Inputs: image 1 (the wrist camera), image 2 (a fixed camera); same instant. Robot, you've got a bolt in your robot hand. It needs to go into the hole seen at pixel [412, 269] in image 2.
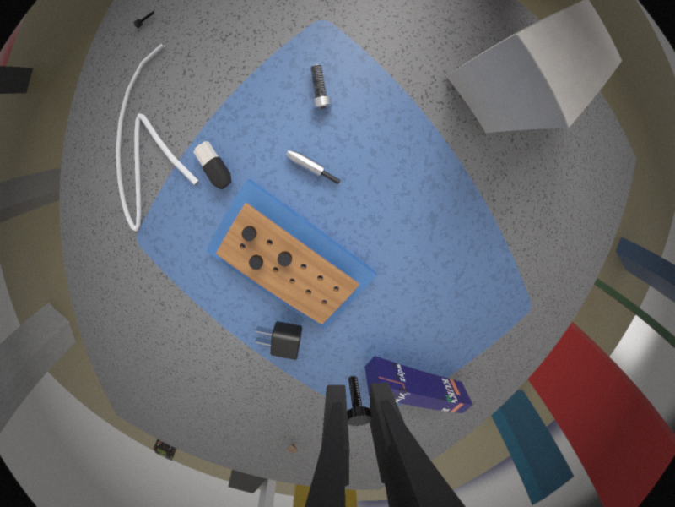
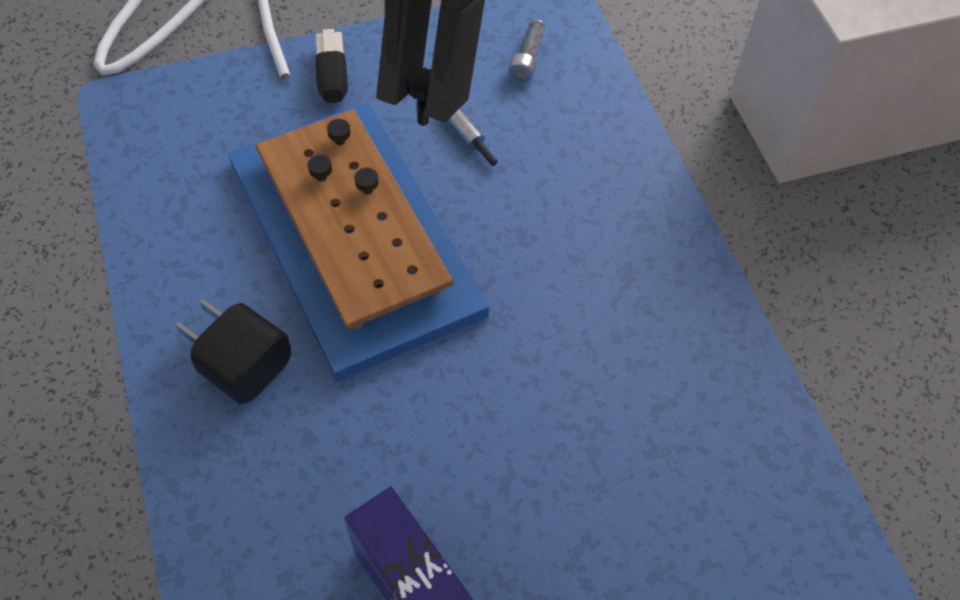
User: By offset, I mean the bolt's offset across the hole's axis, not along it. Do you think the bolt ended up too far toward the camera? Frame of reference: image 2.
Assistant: No
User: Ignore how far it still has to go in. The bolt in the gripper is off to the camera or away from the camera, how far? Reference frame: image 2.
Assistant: Away from the camera, 1.1 mm.
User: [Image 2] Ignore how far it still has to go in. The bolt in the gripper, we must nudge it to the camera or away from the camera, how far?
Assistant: To the camera, 1.1 mm.
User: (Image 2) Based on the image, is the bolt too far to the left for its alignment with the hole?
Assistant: No
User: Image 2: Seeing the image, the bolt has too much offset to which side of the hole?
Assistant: The right
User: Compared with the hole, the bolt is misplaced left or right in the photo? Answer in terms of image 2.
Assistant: Right
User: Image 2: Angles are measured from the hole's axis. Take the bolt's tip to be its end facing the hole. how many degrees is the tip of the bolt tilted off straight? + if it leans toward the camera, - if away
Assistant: -5.2°
